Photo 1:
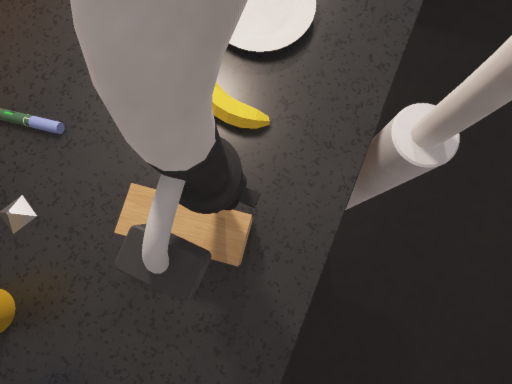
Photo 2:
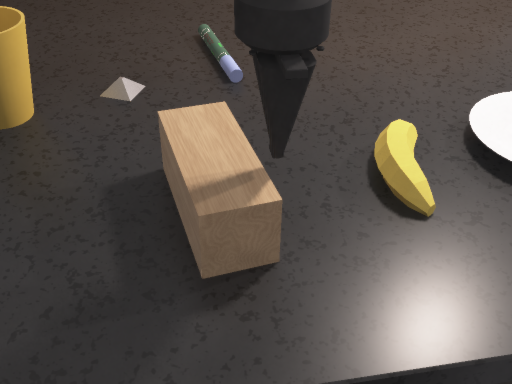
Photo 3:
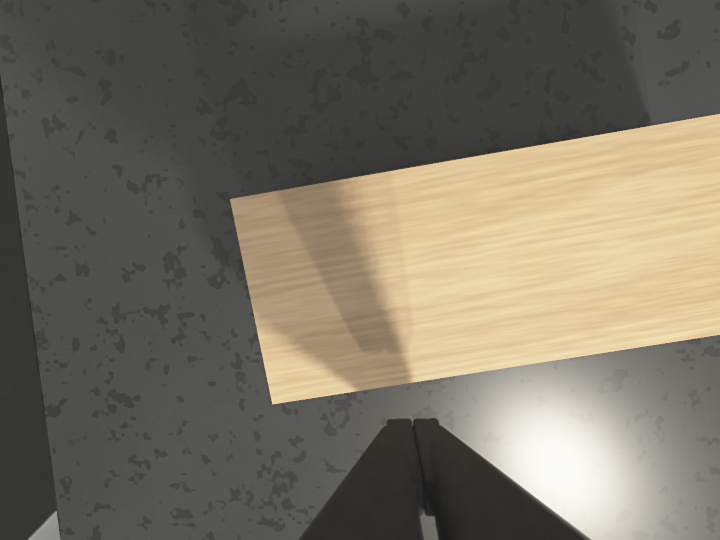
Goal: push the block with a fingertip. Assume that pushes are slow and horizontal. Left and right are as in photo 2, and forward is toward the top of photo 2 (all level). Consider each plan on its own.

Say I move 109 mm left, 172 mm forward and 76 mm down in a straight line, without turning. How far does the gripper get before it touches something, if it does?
About 36 mm

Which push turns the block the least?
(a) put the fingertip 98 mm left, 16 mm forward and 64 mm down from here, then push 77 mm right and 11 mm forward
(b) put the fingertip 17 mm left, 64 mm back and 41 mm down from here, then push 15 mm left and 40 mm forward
(b)

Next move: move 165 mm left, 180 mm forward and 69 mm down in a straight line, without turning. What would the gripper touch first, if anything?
The block

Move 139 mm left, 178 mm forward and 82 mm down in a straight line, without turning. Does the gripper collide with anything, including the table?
Yes

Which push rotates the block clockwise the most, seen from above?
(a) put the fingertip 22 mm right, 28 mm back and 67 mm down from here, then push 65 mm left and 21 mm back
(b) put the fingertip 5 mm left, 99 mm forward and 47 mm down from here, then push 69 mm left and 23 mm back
(a)
